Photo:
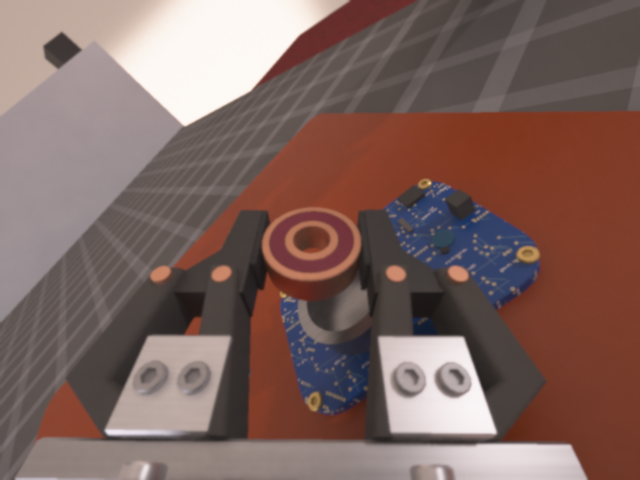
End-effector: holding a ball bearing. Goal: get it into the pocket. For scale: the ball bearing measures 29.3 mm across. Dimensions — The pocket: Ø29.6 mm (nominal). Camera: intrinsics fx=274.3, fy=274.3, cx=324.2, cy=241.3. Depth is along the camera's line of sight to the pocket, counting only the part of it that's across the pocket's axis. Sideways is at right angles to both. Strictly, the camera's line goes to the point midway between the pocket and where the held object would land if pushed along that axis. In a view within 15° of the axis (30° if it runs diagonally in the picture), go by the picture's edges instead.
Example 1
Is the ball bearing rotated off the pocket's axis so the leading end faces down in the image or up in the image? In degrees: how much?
down, 26.0°
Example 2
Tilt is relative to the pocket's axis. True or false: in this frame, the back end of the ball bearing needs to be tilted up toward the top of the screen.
False
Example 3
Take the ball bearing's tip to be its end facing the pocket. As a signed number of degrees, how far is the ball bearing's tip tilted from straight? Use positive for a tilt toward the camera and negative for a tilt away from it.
-20.6°
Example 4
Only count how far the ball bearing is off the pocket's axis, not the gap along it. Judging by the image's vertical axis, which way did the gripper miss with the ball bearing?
Up
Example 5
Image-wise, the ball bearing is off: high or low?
High
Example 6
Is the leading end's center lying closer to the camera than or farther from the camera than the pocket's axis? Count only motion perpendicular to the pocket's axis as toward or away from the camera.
farther
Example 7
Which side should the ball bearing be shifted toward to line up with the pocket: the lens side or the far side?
the lens side
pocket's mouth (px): (340,290)
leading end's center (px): (313,261)
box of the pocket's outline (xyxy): [306, 254, 378, 331]
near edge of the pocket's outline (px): (366,313)
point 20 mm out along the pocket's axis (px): (307,261)
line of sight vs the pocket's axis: 42.2°
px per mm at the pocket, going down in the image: 2.8
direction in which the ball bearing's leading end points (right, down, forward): [0.01, 0.68, 0.73]
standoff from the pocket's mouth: 16.8 mm
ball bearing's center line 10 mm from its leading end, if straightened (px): (293,243)
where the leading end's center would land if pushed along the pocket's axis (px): (340,284)
